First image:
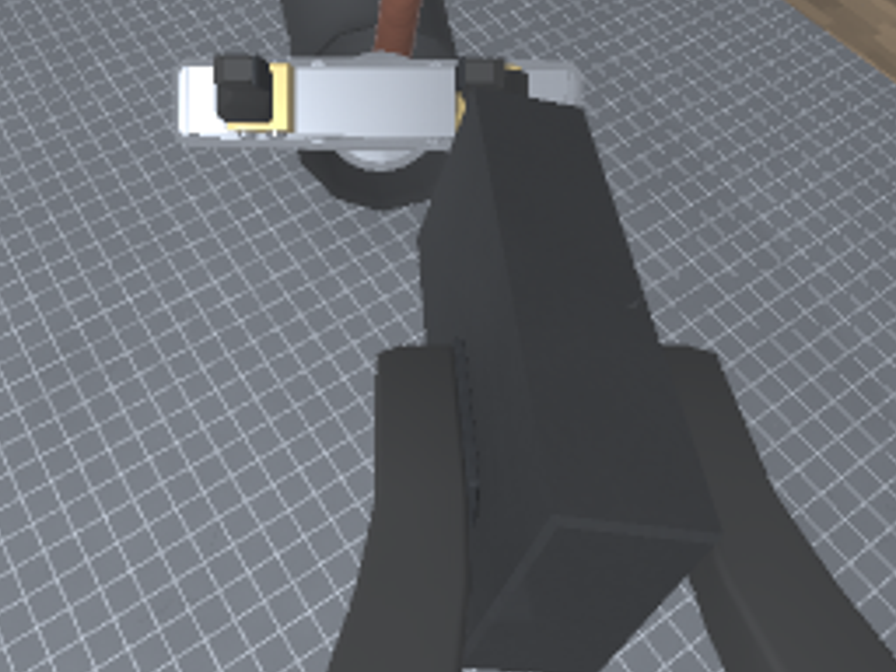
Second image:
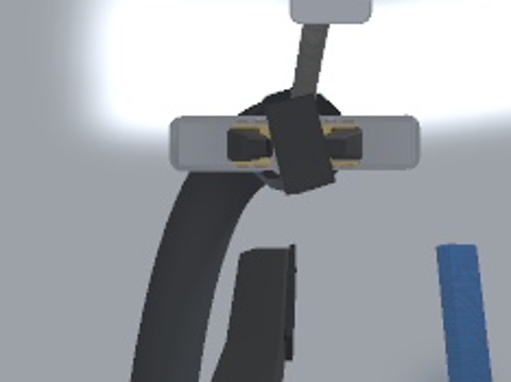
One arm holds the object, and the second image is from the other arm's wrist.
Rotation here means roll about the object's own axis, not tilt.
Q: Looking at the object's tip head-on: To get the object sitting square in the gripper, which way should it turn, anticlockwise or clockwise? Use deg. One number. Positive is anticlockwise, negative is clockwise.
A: -14
